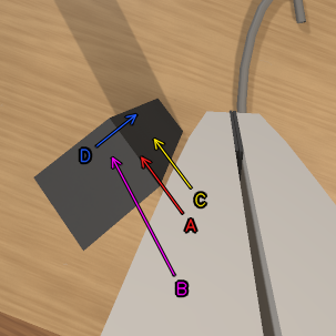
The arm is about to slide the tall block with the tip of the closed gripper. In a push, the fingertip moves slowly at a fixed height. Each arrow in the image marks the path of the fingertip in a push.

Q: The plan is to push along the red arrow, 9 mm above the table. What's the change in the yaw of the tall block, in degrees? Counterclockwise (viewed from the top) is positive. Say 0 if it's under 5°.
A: -26
